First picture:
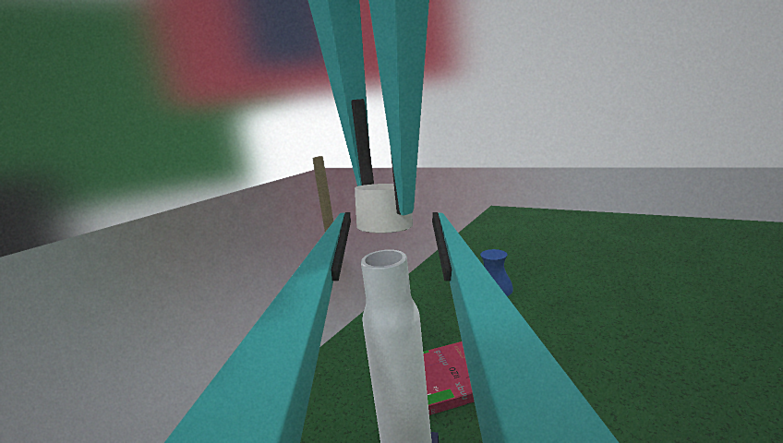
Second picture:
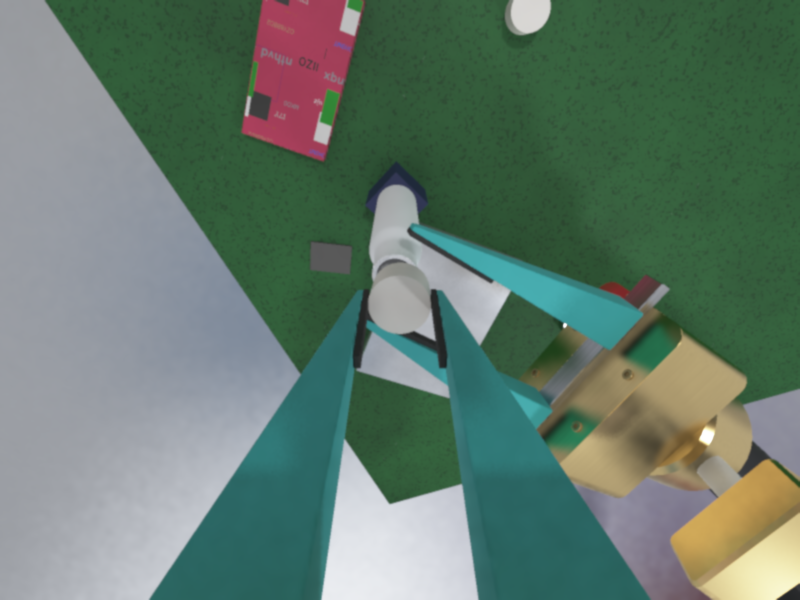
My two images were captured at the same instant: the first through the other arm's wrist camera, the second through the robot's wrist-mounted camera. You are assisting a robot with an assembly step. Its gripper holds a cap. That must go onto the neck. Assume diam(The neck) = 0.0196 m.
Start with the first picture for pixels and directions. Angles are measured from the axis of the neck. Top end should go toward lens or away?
toward
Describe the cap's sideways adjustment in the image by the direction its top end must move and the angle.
Left, 5°
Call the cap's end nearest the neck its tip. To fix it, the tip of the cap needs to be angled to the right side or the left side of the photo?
It needs to be angled to the right side.
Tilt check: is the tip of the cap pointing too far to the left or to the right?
left
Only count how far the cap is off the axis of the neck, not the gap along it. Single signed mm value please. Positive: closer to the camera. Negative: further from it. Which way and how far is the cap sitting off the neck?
2
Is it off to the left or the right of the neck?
right
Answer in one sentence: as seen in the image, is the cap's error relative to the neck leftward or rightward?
Its error is rightward.
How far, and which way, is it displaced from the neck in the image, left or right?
2 mm right
